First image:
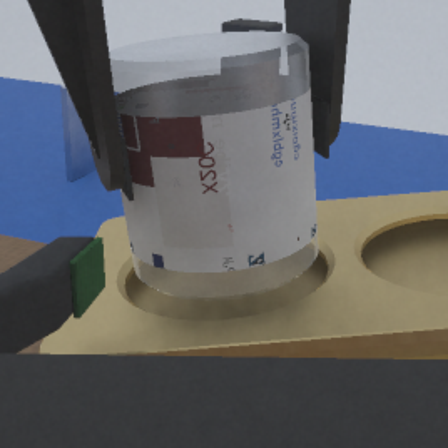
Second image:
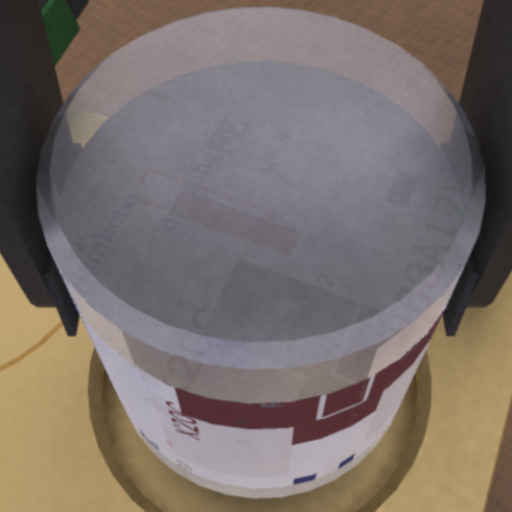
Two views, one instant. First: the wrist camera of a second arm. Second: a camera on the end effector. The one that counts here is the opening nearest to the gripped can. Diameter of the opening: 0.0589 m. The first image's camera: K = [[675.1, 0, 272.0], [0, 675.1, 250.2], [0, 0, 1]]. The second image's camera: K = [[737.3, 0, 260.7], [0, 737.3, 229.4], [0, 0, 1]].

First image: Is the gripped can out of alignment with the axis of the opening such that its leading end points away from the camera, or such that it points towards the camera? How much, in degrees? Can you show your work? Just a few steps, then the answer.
If it were straight, the gripped can would be seen about 65° from end-on
It's seen about 65° from end-on
Its rear end leans 65 - 65 = 0°
Answer: 0°

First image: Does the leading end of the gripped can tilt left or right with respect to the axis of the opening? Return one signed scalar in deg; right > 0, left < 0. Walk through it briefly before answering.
Leading end at (227, 259)
50 mm back along its center line: (207, 82)
If it were straight, that would be at (207, 82)
The difference has a component of 0.1 px left
At about 3.94 px/mm, that's 0.1 / 3.94 = 0.0 mm
Its rear end leans asin(0.0 / 50) = 0° that way
Answer: 0

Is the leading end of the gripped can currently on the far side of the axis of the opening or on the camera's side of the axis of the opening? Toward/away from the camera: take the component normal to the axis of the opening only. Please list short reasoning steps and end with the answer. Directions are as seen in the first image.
The first image: leading end at (227, 259), opening at (226, 264)
The second image: leading end at (261, 353), opening at (259, 369)
Let g be the gap along the axis, d the offset away from the first image's camera, and s the offset to the right in the first image
s ≈ 0.4 mm
In the first image it looks 1.3 mm out along the axis: 0.9 g + 0.43 d = 1.3
In the second image it looks 3.0 mm out along the axis: 0.38 g - 0.88 d + 0.3 s = 3.0
Solving: g = 2.5 mm, d = -2.2 mm
Answer: camera's side
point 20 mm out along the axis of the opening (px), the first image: (219, 199)
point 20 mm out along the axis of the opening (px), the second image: (259, 322)
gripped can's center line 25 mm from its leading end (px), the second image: (261, 288)
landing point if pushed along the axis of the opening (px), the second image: (261, 358)
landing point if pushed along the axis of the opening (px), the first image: (228, 267)
